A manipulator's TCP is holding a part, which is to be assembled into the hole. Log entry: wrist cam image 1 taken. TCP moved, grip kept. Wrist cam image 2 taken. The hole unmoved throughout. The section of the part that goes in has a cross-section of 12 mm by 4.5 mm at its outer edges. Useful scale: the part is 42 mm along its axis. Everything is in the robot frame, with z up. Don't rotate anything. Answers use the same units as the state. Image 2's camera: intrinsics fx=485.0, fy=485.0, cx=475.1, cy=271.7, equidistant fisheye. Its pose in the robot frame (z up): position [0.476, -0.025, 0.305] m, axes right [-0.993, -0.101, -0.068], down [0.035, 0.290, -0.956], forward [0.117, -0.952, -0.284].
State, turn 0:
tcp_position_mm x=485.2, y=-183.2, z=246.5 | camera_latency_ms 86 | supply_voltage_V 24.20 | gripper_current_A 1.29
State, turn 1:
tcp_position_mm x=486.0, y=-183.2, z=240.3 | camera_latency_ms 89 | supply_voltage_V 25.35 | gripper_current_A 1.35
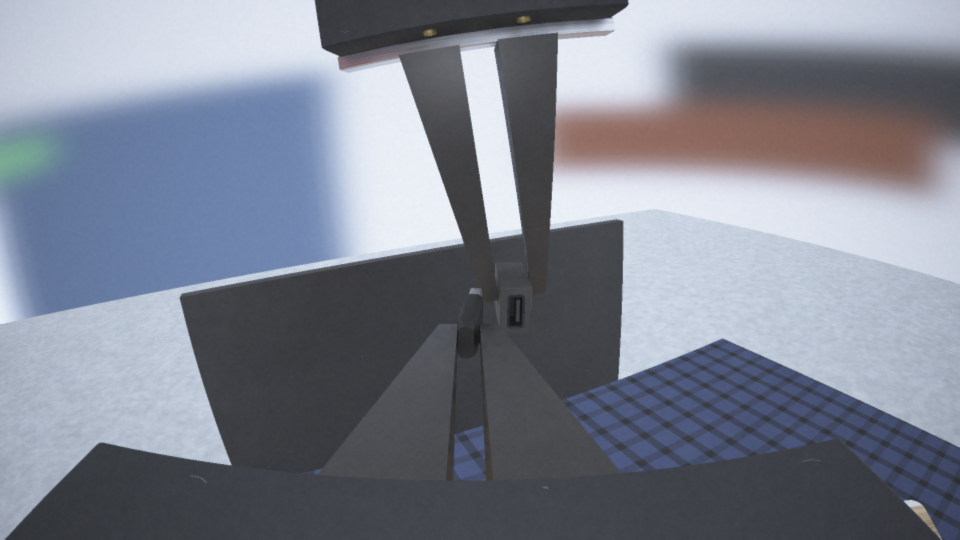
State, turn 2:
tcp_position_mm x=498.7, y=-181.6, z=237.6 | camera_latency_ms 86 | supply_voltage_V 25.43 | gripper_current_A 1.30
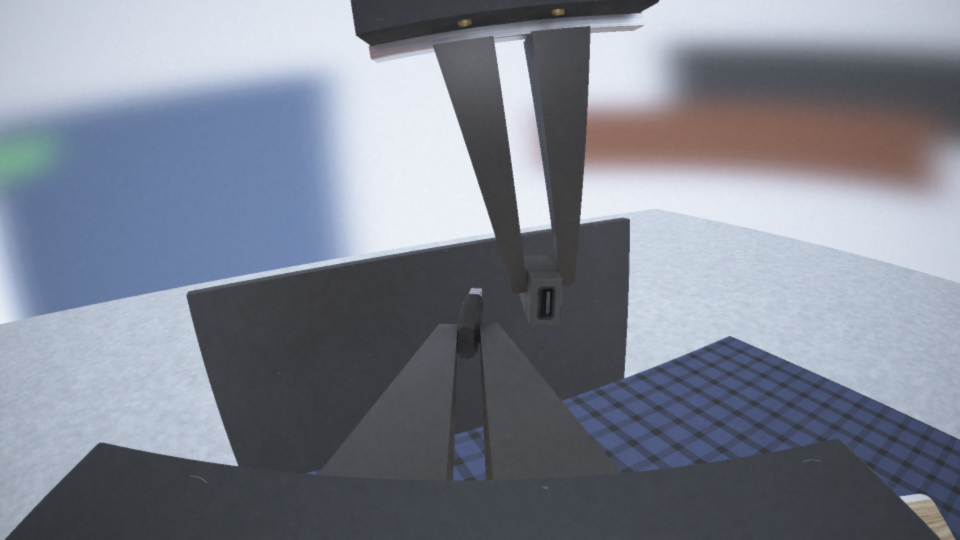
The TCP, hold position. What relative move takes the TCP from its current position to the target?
x=0.0, y=0.0, z=0.0

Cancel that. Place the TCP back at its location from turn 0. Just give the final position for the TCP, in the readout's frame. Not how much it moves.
x=485.2, y=-183.2, z=246.5
